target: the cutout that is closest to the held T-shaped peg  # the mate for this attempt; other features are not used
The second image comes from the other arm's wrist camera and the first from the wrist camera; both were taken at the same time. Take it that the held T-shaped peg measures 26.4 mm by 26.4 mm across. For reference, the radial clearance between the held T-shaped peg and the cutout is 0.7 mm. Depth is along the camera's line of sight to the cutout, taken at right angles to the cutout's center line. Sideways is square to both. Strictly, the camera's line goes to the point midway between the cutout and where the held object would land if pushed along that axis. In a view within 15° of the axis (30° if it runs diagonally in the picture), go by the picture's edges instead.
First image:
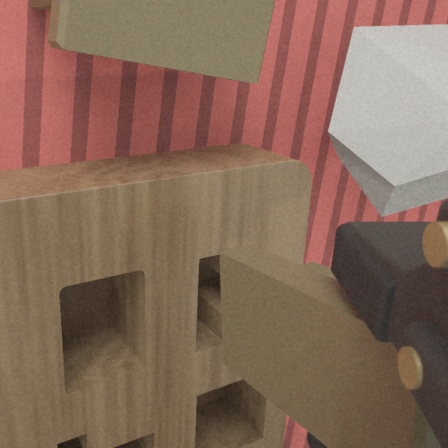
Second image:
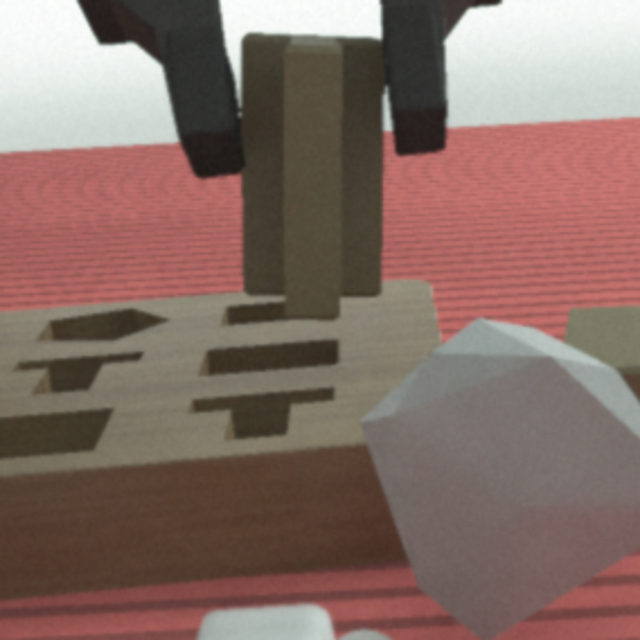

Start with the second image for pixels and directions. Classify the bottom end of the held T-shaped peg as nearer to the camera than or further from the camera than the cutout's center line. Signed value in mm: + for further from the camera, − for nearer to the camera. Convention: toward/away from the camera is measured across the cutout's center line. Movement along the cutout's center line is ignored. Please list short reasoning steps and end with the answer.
The second image: tip at (312, 304), cutout at (259, 414)
The first image: tip at (266, 292), cutout at (240, 295)
Let g be the gap along the axis, d the offset away from the second image's camera, and s the offset to the right in the second image
s ≈ 12.2 mm
In the second image it looks 19.5 mm out along the axis: 0.95 g + 0.3 d - 0.01 s = 19.5
In the first image it looks -4.0 mm across the axis (down is positive): 0.71 d - 0.7 s = -4.0
Solving: g = 18.6 mm, d = 6.4 mm
Answer: 6.4
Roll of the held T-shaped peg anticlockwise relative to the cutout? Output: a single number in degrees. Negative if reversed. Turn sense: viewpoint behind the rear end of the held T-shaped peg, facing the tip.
1
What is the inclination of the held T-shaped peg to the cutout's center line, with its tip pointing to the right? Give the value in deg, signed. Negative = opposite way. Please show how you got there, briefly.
Tip at (312, 304)
30 mm back along its center line: (312, 145)
If it were straight, that would be at (295, 146)
The difference has a component of 17.3 px to the right
At about 5.5 px/mm, that's 17.3 / 5.5 = 3.1 mm
Its rear end leans asin(3.1 / 30) = 6° that way, so its tip points to the left
Answer: -6
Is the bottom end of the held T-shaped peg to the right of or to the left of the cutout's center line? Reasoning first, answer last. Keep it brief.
Tip at (312, 304), cutout at (259, 414)
Gap along the axis ≈ 18.5 mm
Pushed straight in, it lands at (323, 397)
Its miss has a component of 64.8 px to the right
Scale that way ≈ 5.31 px/mm
Offset = 64.8 / 5.31 = 12.2 mm
Answer: Right
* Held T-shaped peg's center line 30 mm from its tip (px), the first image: (373, 349)
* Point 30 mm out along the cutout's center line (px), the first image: (320, 354)
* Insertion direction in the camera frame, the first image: [-0.46, -0.29, 0.84]
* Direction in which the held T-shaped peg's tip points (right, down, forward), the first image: [-0.46, -0.19, 0.87]
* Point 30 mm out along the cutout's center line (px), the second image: (240, 258)
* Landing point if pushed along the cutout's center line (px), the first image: (220, 261)
